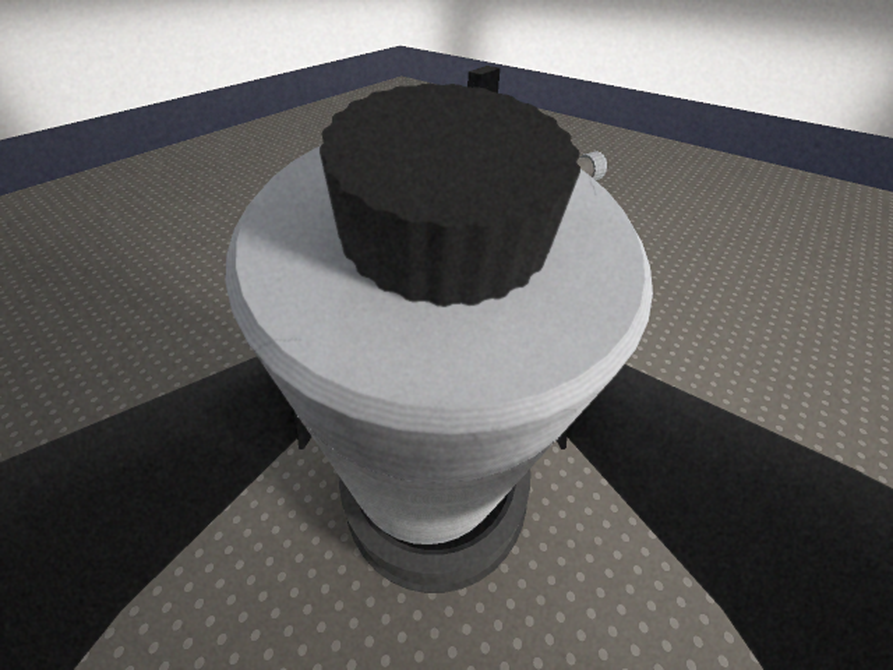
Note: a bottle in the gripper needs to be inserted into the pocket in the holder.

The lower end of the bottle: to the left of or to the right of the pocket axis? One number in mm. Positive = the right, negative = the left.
-2.6

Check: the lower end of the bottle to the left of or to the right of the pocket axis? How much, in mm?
Left, 2.6 mm

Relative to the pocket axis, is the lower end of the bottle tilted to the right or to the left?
Left

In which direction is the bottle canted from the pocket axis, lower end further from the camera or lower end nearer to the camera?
Further

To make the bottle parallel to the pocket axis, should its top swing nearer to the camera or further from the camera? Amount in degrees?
Further, 9 deg

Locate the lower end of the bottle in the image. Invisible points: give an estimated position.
(428, 458)

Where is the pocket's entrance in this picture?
(435, 463)

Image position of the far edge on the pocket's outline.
(430, 399)

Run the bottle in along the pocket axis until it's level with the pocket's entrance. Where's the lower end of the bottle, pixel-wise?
(428, 463)

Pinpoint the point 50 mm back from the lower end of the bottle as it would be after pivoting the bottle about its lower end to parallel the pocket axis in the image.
(422, 385)

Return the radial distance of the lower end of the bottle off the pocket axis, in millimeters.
2.7 mm
